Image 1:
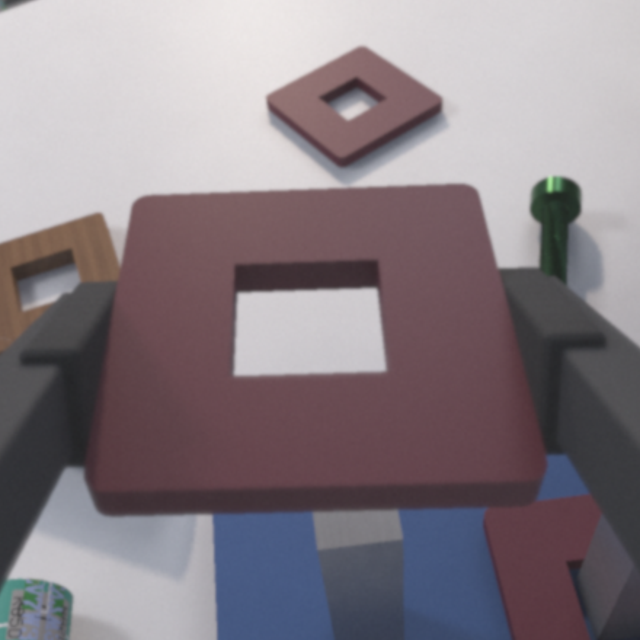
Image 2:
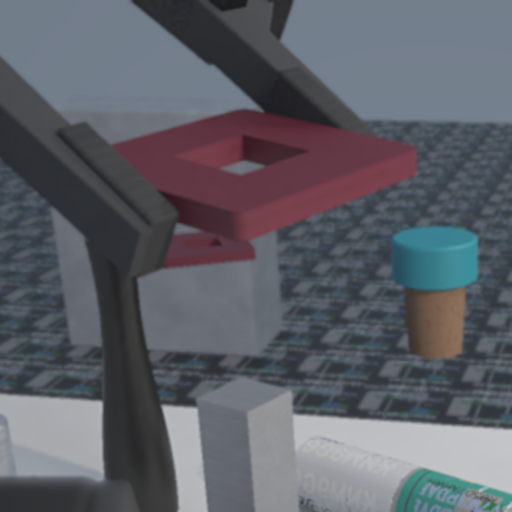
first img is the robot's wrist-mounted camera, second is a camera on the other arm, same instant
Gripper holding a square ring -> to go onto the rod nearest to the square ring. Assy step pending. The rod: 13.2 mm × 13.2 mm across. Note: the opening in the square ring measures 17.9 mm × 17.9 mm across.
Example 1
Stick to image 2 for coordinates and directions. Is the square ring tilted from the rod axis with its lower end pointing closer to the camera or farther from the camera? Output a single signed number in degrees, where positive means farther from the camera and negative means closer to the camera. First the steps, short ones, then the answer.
If it were straight, the square ring would be seen about 78° from end-on
It's seen about 72° from end-on
Its upper end leans 78 - 72 = 6° closer to the camera, so its lower end points farther from the camera
Answer: +6

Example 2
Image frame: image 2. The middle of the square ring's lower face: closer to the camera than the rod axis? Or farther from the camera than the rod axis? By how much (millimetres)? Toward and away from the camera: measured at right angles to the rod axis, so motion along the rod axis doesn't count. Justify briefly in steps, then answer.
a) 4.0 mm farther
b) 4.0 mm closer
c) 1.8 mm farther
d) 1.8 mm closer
Image 2: lower end at (243, 180), rod at (244, 394)
Image 1: lower end at (308, 343), rod at (354, 505)
Let g be the gap along the axis, d the offset away from image 2's camera, and s the offset to the right in image 2
s ≈ 3.1 mm
In image 2 it looks 39.5 mm out along the axis: 0.93 g + 0.38 d = 39.5
In image 1 it looks 19.6 mm out along the axis: 0.45 g - 0.64 d + 0.63 s = 19.6
Solving: g = 41.7 mm, d = 1.8 mm
Answer: c
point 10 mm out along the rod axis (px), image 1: (350, 474)
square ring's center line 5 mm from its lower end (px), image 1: (308, 315)
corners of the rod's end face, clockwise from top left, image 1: (308, 473), (388, 463), (403, 539), (317, 550)
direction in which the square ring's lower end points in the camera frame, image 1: [0.05, 0.69, 0.72]
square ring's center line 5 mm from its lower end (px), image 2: (241, 154)
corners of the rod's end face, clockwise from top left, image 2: (196, 398), (241, 377), (291, 390), (247, 412)
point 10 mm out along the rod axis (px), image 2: (240, 346)
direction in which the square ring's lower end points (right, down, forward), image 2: [0.00, 0.87, 0.49]
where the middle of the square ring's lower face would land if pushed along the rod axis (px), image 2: (259, 389)
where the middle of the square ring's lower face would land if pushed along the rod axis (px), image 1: (332, 501)
